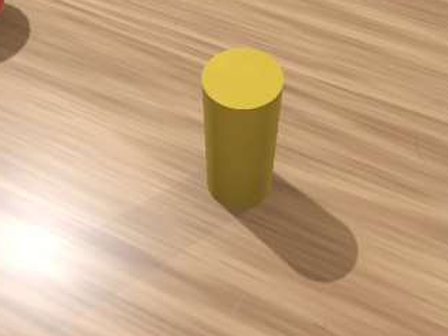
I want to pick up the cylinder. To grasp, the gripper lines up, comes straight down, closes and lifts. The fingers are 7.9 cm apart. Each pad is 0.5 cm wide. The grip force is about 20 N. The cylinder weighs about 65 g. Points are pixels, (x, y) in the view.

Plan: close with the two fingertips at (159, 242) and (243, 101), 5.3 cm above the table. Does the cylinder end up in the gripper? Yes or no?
No
